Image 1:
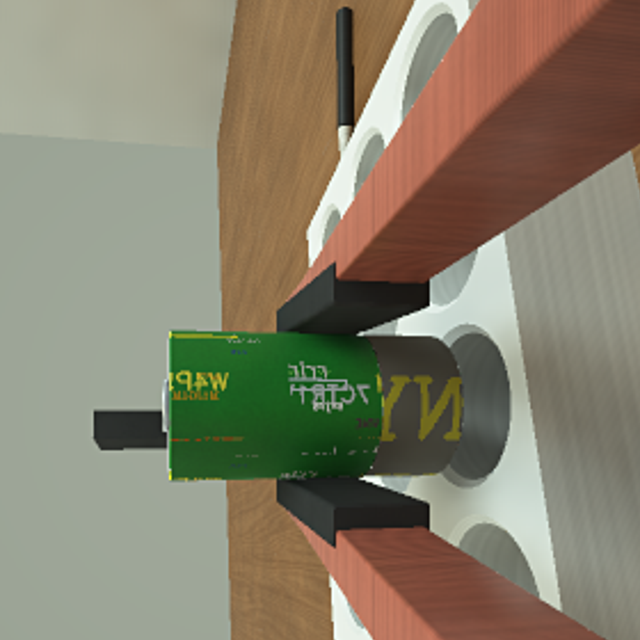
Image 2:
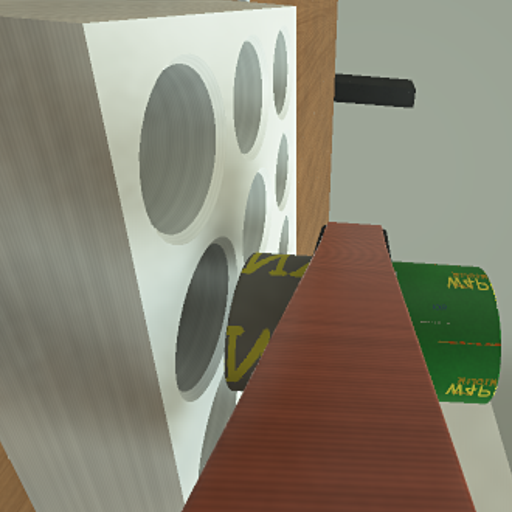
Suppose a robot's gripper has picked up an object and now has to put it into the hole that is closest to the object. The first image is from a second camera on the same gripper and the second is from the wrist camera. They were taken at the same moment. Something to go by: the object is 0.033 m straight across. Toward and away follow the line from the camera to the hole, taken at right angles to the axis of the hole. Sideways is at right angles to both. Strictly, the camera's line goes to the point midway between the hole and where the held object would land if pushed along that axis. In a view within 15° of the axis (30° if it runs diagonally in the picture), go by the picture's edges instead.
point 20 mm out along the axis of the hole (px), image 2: (289, 317)
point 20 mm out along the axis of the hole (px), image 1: (382, 406)
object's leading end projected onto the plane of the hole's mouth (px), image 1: (462, 406)
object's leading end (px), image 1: (427, 406)
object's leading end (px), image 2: (246, 317)
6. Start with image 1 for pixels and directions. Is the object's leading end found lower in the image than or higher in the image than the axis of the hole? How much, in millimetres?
0 mm
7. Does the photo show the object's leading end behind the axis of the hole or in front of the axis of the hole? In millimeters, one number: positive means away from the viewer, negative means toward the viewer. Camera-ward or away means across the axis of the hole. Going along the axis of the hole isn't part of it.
-1
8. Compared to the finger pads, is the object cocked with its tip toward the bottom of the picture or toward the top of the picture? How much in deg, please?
0°
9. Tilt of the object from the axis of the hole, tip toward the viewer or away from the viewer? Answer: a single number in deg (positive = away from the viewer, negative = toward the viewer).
0
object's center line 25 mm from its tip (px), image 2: (342, 323)
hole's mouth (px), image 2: (212, 313)
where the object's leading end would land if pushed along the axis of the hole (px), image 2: (211, 315)
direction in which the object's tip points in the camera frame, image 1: [0.99, 0.00, 0.16]
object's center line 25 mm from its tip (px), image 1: (326, 405)
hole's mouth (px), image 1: (460, 406)
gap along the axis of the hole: 9 mm
